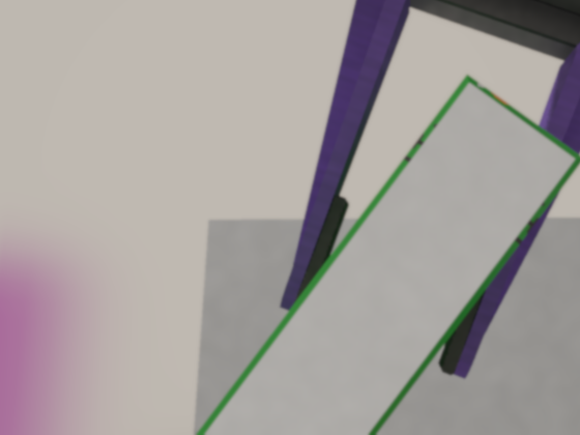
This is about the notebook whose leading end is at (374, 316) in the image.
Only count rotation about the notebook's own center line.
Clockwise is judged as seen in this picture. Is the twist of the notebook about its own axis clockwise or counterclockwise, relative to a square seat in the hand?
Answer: Clockwise
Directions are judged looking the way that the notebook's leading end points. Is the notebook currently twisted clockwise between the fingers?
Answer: No
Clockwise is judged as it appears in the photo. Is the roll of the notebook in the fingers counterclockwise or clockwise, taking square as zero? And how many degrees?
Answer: Clockwise, 16 degrees
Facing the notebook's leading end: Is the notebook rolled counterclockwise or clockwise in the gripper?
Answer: Clockwise
